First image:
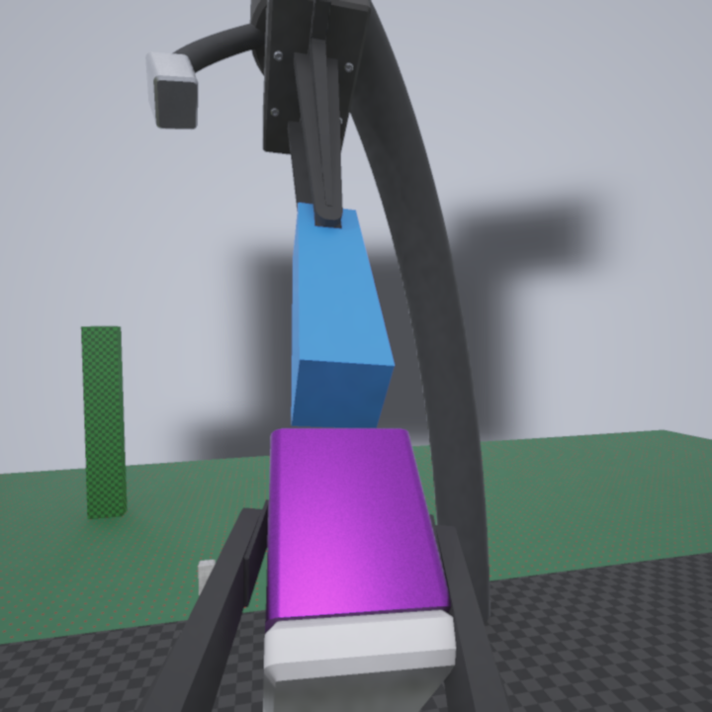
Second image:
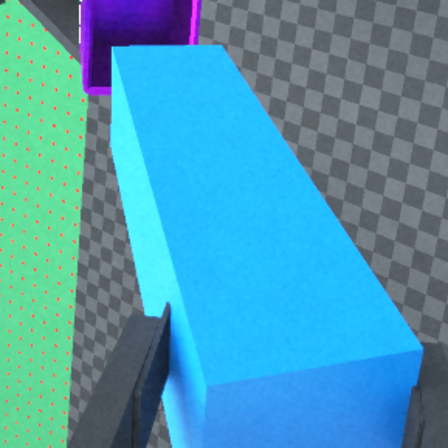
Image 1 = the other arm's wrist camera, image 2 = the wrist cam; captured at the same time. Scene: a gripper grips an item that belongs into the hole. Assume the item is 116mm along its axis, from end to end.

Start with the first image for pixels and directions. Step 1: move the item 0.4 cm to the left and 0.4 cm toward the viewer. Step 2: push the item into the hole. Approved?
Not yet. Turn the item 2° clockwise, as seen from its rear end. Then make that move, and push it straight in.
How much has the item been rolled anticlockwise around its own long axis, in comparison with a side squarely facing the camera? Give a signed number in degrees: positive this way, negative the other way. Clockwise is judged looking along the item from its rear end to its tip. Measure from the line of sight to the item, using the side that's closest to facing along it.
13
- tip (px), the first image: (340, 397)
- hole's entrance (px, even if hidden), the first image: (335, 471)
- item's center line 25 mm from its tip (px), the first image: (335, 347)
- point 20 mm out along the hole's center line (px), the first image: (329, 412)
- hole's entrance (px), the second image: (142, 44)
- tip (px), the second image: (166, 95)
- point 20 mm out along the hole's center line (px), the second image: (149, 67)
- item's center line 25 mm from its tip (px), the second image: (182, 137)
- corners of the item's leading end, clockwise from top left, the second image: (111, 46), (221, 44), (215, 140), (111, 146)
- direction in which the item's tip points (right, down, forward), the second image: [-0.32, -0.36, 0.87]
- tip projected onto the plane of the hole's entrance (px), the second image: (153, 58)
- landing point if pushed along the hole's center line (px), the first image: (350, 478)
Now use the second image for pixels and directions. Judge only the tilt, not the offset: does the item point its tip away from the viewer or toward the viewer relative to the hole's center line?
toward
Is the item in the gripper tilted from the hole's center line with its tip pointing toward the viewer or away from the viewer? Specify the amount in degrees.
2° toward
